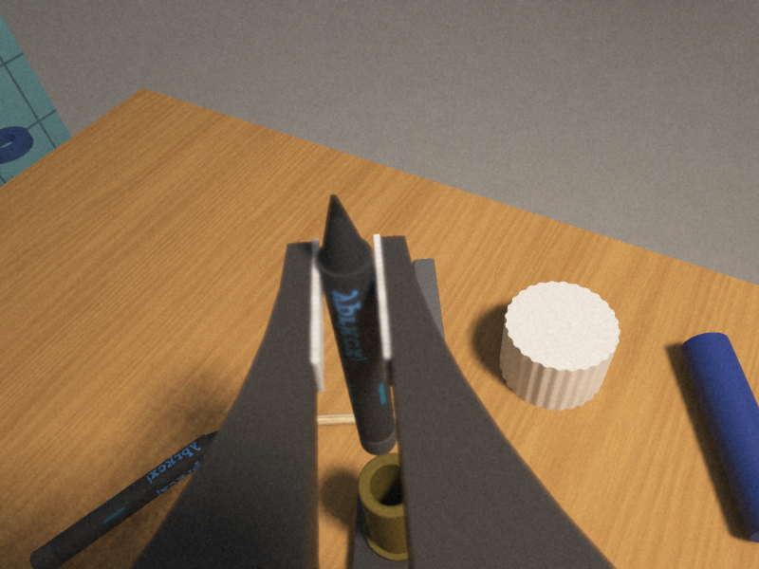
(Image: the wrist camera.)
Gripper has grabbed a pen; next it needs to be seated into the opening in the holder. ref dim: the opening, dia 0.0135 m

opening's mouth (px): [390, 483]
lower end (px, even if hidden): [378, 439]
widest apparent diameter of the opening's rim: 43 px
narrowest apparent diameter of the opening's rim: 41 px
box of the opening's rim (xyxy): [369, 463, 411, 504]
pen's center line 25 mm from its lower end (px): [370, 393]
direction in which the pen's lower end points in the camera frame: [0.08, 0.64, 0.76]
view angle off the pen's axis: 26°

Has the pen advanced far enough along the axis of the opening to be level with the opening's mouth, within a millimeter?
no
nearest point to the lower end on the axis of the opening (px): [383, 439]
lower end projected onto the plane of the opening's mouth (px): [386, 483]

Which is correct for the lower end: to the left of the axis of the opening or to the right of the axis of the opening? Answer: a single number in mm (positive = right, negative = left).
-1.2

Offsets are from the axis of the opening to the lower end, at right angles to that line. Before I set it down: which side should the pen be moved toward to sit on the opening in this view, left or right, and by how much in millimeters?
Right, 1.2 millimeters
